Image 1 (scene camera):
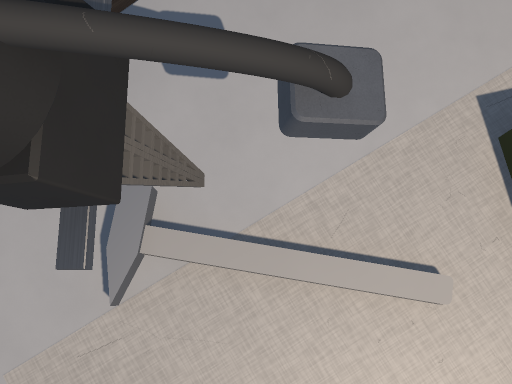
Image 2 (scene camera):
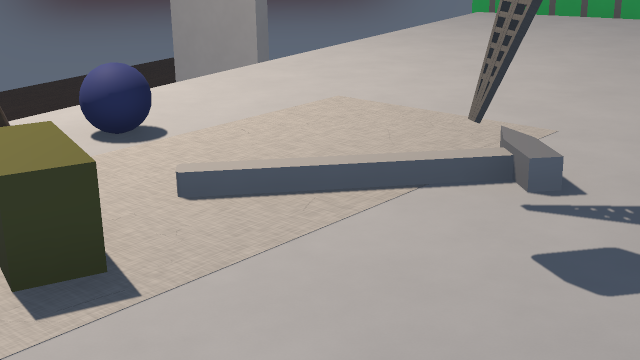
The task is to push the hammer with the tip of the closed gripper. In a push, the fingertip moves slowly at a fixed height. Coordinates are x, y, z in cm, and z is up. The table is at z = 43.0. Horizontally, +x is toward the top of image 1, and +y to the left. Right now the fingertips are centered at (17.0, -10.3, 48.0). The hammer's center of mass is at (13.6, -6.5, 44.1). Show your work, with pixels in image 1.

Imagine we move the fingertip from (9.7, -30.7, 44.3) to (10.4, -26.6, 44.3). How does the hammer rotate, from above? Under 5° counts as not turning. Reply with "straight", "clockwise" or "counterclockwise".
Center of mass: (153, 237)
Path: (490, 291) to (431, 281)
Looking along the push, its line passes 0.2 cm right of the center of mass.
That leaves almost no lever to turn it.
Answer: straight
